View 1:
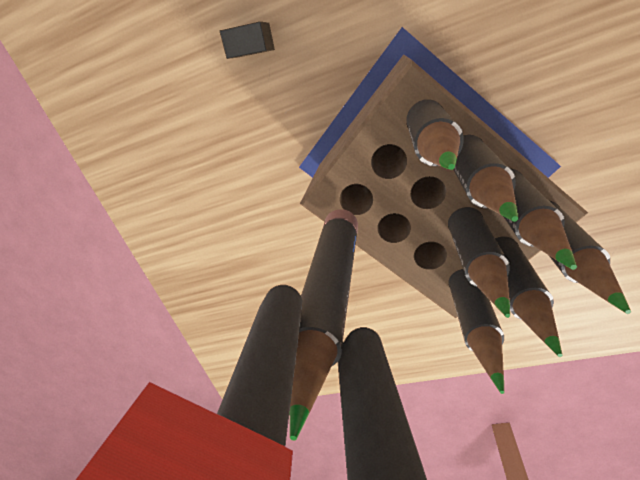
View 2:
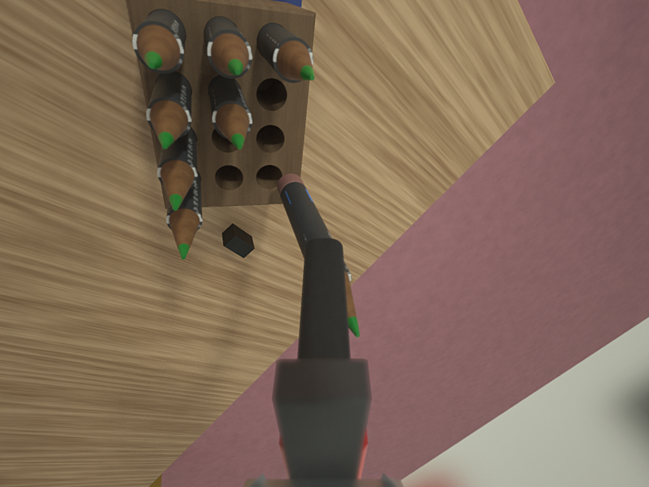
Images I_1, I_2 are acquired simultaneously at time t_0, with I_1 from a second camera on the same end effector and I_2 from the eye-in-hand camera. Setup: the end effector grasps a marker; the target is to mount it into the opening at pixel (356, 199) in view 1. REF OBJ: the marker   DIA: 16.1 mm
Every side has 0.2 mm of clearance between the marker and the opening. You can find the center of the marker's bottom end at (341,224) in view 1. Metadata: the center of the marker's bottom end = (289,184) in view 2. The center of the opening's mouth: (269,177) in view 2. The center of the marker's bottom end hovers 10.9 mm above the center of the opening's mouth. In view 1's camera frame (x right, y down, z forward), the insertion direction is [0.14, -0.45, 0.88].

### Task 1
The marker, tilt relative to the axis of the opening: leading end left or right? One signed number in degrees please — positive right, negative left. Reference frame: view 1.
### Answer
0

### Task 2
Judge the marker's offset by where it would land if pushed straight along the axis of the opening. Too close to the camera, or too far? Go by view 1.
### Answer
Too far.

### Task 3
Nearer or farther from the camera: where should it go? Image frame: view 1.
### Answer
nearer

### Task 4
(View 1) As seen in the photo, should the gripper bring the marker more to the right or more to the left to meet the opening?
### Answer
It should bring it more to the right.

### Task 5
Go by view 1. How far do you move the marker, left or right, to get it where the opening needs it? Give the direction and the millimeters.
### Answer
4.8 mm right
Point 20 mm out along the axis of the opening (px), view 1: (353,215)
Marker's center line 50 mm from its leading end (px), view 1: (328,281)
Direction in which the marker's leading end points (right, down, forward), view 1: [0.14, -0.45, 0.88]
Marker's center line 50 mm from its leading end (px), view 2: (311,232)
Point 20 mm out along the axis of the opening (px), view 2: (275,193)
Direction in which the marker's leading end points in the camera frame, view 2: [-0.29, -0.61, 0.74]
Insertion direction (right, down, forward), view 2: [-0.29, -0.61, 0.74]
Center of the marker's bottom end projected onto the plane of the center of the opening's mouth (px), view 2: (286,176)
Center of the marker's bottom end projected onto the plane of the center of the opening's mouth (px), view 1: (343,215)
